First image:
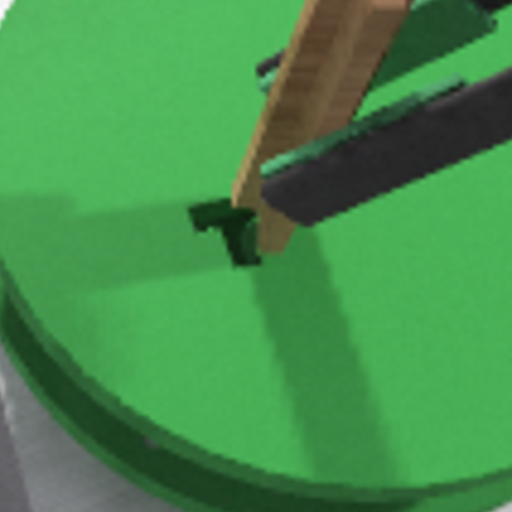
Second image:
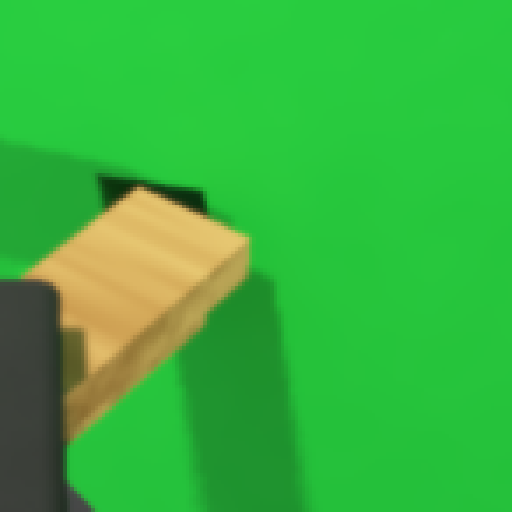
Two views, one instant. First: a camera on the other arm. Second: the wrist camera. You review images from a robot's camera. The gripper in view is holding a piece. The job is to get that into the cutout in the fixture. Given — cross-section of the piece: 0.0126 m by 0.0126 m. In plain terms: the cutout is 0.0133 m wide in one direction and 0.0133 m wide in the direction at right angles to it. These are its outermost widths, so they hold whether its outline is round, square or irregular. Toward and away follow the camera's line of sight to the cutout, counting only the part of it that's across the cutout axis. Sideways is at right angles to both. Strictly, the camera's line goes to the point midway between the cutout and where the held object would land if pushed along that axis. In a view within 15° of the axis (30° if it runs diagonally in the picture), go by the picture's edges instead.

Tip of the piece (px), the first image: [270, 220]
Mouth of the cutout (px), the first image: [236, 232]
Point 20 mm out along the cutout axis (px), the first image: [257, 170]
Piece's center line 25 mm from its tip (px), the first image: [304, 146]
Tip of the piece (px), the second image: [190, 266]
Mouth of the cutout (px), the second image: [159, 244]
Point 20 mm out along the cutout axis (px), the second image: [25, 339]
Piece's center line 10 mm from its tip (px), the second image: [126, 319]
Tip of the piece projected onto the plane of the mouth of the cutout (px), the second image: [205, 255]
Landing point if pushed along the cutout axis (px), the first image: [267, 227]

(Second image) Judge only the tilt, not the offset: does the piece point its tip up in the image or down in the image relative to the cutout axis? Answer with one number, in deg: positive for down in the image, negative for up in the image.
-3

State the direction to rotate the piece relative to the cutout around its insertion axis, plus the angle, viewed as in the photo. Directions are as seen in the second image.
counterclockwise, 17°

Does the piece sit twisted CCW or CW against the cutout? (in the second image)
It sits twisted 17° CW.

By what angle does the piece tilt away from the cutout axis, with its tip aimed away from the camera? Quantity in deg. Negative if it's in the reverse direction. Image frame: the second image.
-2

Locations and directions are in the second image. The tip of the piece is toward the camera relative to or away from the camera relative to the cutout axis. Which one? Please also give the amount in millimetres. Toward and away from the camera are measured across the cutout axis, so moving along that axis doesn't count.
Toward, 4.4 mm

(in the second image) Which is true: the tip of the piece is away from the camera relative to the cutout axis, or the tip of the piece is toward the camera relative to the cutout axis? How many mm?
Toward, 4.4 mm

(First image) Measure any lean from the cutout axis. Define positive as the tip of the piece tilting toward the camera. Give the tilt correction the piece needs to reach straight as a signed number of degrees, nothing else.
3

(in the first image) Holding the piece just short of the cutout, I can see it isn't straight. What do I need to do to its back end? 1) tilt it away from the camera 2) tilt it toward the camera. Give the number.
1
